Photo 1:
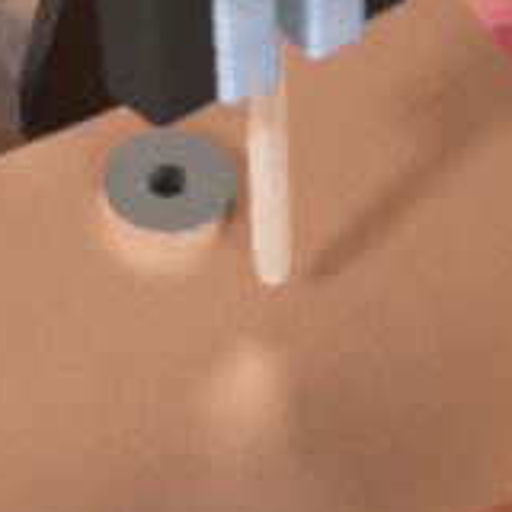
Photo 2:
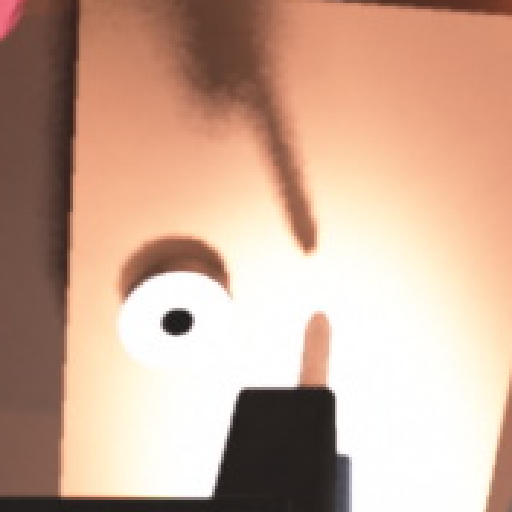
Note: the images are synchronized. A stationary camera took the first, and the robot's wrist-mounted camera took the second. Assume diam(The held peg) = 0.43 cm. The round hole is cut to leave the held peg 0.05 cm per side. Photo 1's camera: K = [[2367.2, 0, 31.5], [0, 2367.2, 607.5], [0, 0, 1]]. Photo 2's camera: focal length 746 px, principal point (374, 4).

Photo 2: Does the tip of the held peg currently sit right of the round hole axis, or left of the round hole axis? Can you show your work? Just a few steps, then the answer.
Tip at (319, 318), round hole at (177, 322)
Gap along the axis ≈ 3.0 mm
Pushed straight in, it lands at (317, 305)
Its miss has a component of 140.6 px right
Scale that way ≈ 6.86 px/mm
Offset = 140.6 / 6.86 = 20.5 mm
So: Right
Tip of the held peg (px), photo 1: (273, 275)
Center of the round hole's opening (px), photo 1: (167, 180)
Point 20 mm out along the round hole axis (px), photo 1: (172, 65)
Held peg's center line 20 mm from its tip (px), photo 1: (267, 140)
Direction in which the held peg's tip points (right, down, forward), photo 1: [0.11, 0.63, 0.77]
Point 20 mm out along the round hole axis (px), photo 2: (167, 431)
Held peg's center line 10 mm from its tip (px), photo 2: (314, 366)
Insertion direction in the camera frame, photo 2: [-0.19, -0.26, 0.95]
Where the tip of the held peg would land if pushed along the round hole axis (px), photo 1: (271, 291)
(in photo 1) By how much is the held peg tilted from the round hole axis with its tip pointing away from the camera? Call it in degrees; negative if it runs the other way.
-9
